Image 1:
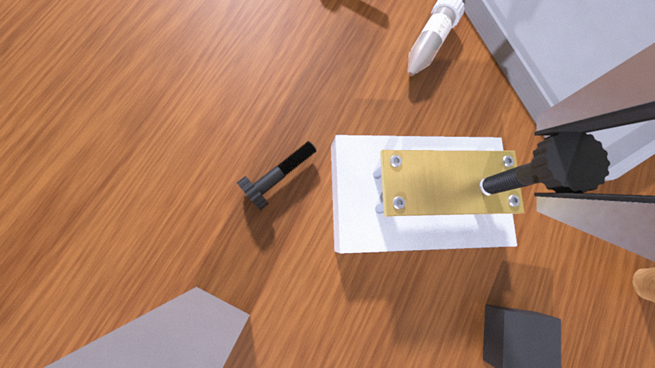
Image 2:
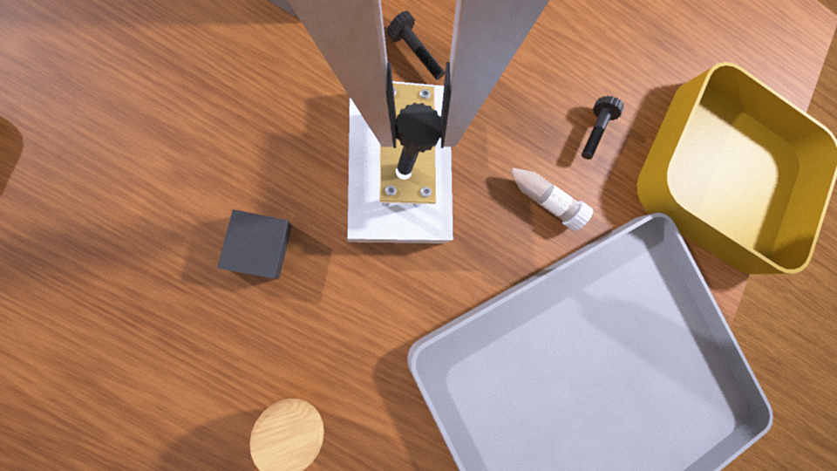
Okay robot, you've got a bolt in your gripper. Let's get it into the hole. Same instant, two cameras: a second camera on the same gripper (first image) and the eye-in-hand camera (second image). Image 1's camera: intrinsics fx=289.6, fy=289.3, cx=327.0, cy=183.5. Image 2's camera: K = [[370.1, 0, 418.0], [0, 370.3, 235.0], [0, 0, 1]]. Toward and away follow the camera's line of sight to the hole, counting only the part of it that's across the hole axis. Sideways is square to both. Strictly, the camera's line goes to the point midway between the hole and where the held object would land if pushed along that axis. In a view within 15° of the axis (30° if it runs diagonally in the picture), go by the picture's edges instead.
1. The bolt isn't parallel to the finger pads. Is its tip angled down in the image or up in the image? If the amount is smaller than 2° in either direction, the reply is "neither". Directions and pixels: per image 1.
down
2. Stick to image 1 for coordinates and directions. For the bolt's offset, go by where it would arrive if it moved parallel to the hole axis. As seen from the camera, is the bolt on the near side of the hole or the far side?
near
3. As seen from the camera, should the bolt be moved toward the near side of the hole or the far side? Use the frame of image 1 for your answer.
far
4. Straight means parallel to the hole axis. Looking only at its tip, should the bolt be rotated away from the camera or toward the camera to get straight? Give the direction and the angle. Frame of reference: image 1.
Toward the camera, 6°
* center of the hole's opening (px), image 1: [488, 186]
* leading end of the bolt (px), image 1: [490, 185]
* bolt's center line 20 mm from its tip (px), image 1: [521, 176]
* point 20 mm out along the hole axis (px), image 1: [523, 177]
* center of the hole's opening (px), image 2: [403, 171]
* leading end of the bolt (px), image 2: [404, 168]
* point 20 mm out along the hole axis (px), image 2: [410, 158]
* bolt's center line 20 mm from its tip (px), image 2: [410, 150]
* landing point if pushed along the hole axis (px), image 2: [403, 169]
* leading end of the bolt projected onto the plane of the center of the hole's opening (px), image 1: [486, 186]
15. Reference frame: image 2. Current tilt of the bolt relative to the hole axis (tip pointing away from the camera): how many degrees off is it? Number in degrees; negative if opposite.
-5
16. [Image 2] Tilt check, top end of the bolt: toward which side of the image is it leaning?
Left
